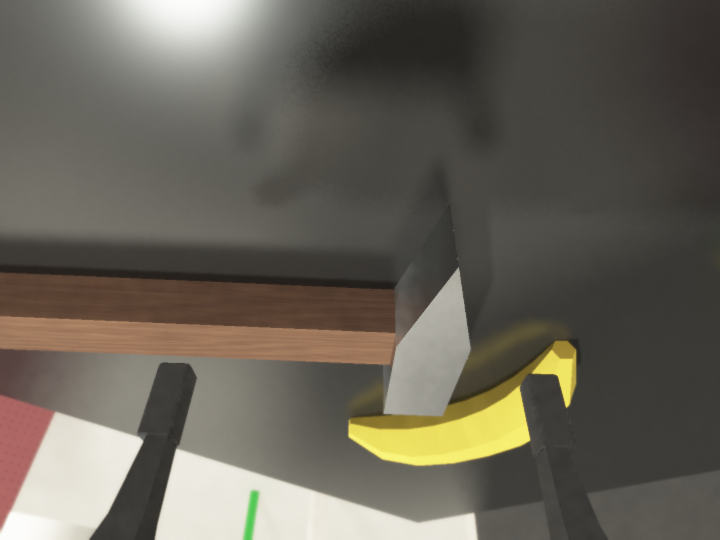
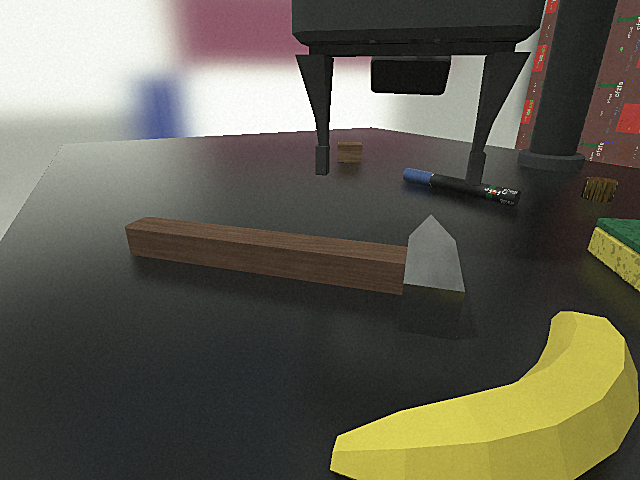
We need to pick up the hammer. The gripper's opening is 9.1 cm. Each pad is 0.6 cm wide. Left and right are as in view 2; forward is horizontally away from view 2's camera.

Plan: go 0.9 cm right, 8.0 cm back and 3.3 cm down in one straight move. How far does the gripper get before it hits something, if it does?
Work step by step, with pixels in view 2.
Path of the gripper's tip: (393, 178) to (435, 280)
Height above the table: 5.5 cm to 2.2 cm
Nothing is in the way.
Answer: All the way
